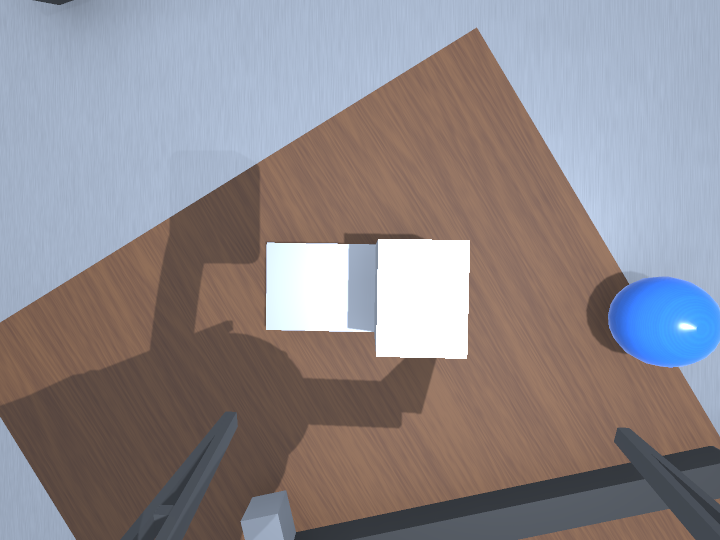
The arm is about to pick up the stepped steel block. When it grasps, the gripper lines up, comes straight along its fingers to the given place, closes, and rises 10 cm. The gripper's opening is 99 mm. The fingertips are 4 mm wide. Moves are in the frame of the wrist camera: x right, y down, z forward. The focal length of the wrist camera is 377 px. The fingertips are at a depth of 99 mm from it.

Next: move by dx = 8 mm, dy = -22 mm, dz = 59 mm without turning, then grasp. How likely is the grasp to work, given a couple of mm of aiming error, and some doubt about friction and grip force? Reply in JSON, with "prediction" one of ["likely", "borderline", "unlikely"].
{"prediction": "borderline"}

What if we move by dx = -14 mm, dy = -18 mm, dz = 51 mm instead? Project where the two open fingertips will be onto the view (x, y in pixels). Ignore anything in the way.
(244, 322) and (493, 331)

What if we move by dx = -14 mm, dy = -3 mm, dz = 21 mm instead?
(216, 382) and (527, 394)

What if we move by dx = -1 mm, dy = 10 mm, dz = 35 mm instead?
(265, 409) and (544, 420)

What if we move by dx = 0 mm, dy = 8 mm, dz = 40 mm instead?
(272, 397) and (541, 408)

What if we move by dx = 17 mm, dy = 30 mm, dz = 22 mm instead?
(313, 483) and (622, 497)

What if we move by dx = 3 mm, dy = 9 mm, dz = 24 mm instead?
(270, 418) and (574, 430)

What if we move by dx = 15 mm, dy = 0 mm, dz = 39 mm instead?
(313, 377) and (586, 388)

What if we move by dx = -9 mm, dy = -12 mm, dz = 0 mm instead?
(202, 373) and (579, 388)
